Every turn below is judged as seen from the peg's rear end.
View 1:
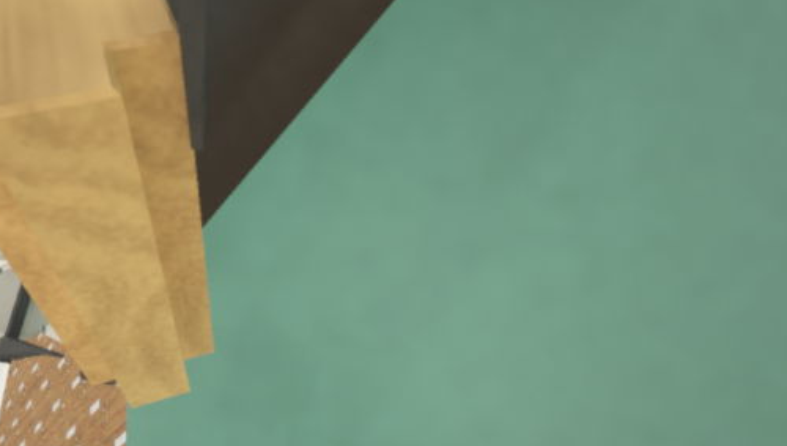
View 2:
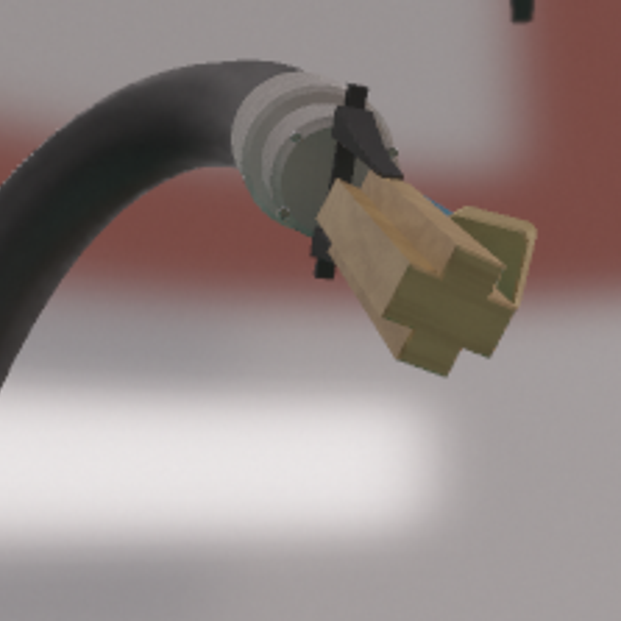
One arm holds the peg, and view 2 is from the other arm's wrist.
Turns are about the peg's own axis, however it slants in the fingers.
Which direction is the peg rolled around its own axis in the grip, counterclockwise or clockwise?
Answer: Counterclockwise
